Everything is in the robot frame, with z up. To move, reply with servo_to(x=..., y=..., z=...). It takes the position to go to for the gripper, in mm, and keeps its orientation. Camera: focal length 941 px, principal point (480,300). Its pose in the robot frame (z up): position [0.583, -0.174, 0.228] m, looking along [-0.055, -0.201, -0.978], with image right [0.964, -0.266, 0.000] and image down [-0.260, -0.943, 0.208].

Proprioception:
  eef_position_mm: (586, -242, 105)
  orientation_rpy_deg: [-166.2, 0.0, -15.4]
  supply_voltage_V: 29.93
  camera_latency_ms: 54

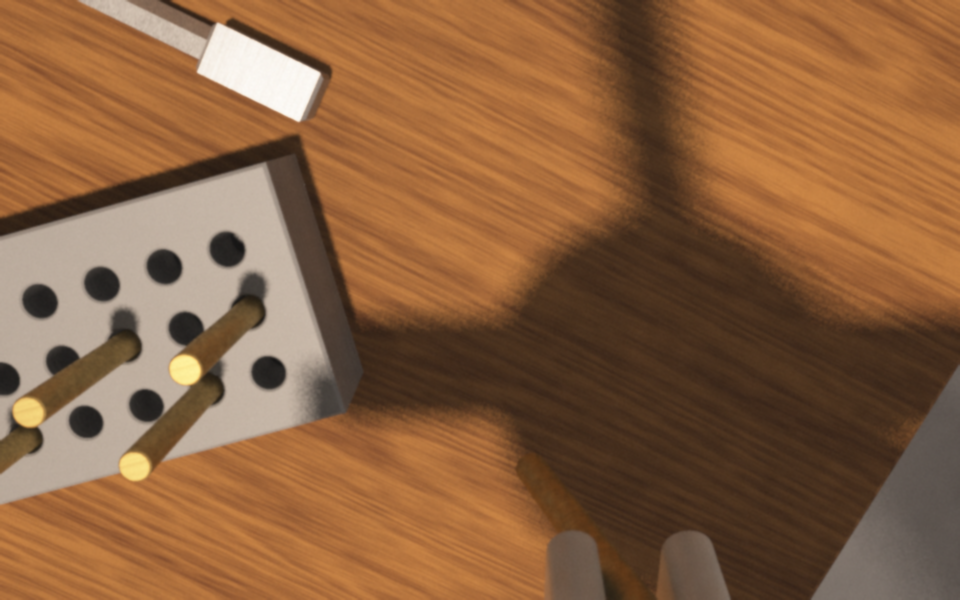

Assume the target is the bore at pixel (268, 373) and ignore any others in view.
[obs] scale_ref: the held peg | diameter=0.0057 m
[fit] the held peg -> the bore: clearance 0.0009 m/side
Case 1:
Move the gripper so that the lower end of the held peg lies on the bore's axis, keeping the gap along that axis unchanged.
servo_to(x=535, y=-219, z=105)
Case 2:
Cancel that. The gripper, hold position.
servo_to(x=586, y=-242, z=105)
